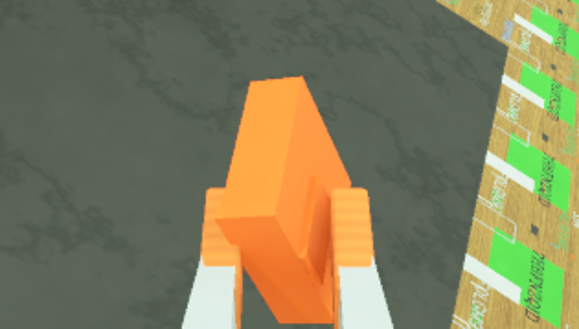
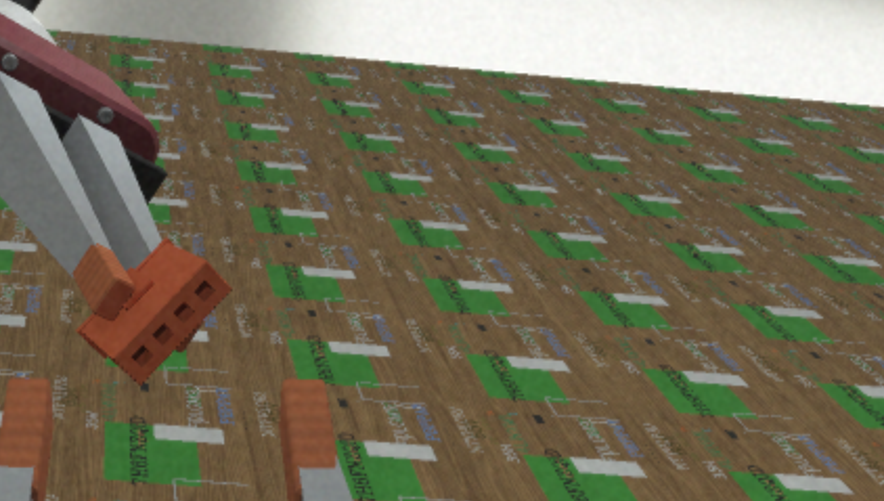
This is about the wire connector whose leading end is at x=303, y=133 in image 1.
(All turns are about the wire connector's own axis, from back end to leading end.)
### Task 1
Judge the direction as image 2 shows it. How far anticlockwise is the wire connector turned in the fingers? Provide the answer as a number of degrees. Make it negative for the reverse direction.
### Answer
-19
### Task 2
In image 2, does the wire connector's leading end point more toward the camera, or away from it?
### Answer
Toward
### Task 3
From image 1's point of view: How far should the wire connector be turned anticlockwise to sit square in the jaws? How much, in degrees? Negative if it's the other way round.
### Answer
-19
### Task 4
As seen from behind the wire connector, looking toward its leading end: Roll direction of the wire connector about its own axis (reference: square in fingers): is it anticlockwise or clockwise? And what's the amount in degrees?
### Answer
Anticlockwise, 19°
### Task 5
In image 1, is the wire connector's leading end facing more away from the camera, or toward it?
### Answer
Away
